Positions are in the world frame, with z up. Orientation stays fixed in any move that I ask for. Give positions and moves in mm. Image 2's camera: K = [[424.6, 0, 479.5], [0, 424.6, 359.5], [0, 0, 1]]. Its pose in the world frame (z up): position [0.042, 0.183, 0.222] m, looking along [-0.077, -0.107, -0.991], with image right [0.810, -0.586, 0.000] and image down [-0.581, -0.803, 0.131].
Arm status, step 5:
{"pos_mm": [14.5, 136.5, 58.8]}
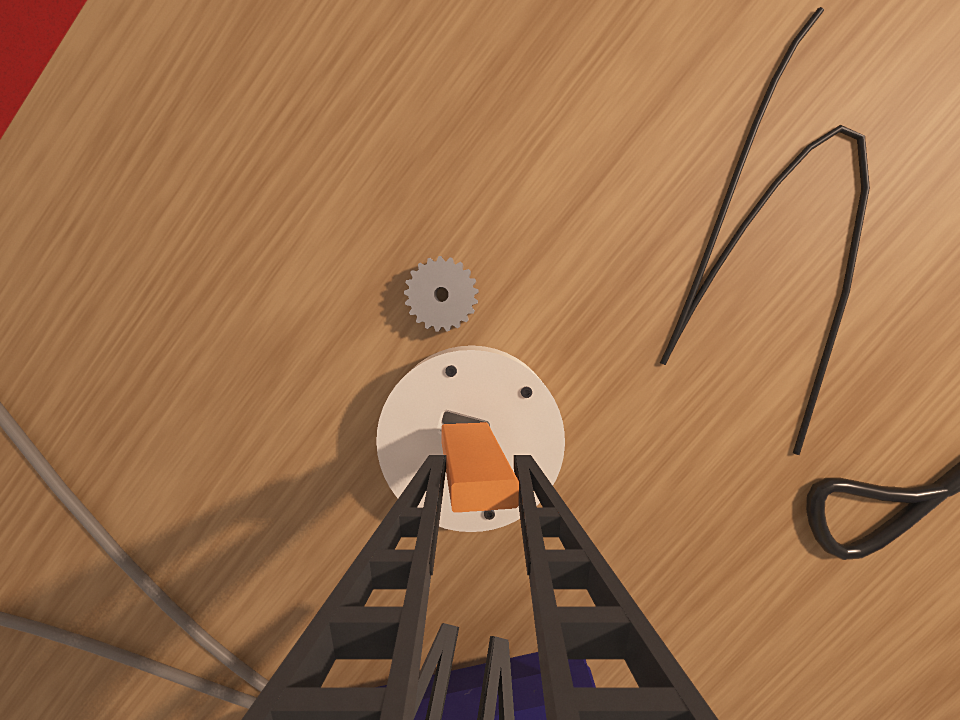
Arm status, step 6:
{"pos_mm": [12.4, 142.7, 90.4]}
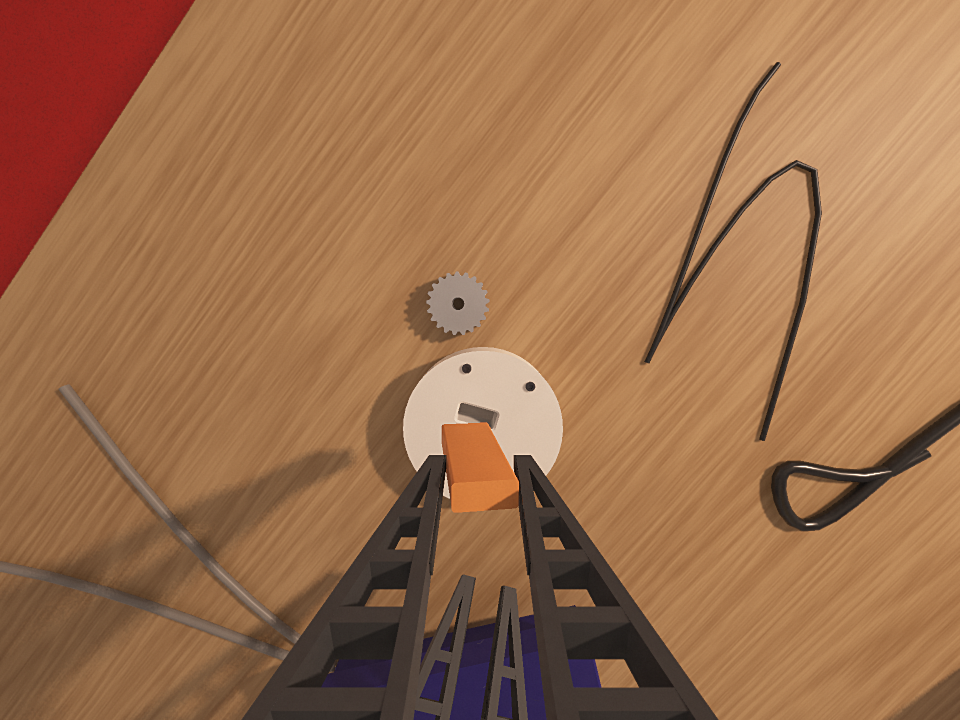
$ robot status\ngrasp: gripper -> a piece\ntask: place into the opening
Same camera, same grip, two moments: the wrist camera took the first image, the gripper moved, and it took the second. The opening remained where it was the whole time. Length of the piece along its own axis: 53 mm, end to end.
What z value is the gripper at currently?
90.4 mm
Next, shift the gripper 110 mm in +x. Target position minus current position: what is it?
[110.0, 0.0, 0.0]
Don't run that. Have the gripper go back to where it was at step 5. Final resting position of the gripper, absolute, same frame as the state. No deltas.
[14.5, 136.5, 58.8]
